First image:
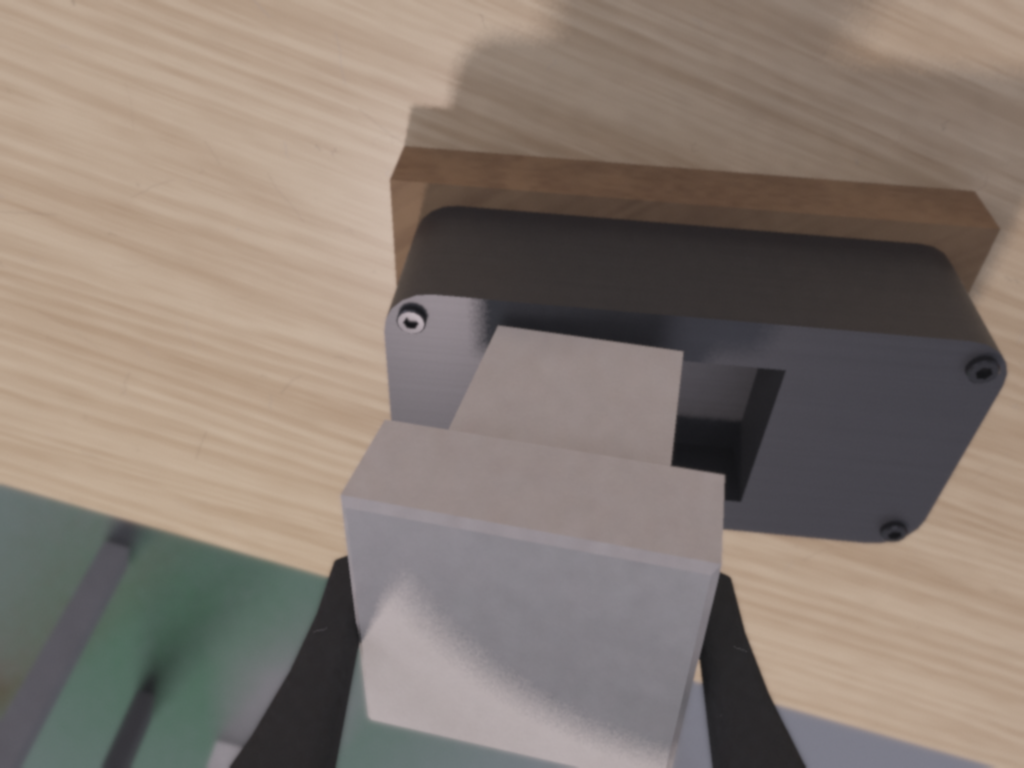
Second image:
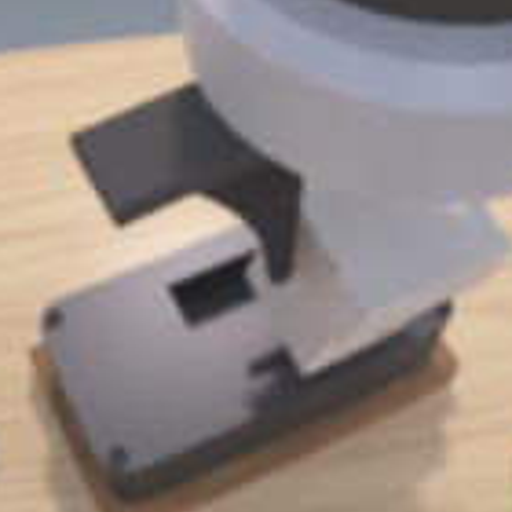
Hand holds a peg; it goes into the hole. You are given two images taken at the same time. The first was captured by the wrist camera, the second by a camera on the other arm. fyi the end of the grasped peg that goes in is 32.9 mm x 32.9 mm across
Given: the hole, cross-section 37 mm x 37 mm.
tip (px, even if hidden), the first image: [582, 410]
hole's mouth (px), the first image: [668, 432]
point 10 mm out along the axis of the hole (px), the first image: [670, 469]
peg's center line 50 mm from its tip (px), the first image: [526, 618]
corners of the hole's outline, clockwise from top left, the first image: [584, 352], [786, 370], [741, 502], [567, 485]
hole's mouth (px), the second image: [251, 312]
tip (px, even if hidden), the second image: [322, 303]
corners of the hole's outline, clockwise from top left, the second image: [165, 285], [278, 238], [339, 338], [222, 392]
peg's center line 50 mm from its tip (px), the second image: [383, 215]
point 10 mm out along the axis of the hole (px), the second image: [253, 295]
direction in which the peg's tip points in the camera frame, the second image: [-0.21, 0.48, 0.85]
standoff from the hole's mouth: 5.3 mm
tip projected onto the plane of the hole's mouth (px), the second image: [320, 312]
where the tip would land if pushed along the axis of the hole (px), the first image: [583, 392]
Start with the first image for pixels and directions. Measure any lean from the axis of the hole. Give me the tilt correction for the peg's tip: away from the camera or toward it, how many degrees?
Toward the camera, 8°
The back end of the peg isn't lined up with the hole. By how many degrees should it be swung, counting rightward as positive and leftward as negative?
+7°
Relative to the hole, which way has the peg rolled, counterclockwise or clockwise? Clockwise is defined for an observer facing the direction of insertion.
counterclockwise
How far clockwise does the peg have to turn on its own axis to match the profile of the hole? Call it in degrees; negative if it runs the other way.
2
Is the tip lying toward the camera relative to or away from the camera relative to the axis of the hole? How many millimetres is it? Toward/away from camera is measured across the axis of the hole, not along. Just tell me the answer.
toward, 11.1 mm
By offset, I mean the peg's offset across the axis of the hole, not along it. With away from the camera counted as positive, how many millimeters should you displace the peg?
11.1 mm
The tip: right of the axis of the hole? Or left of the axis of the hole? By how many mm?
left, 16.3 mm
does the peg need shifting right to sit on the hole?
yes
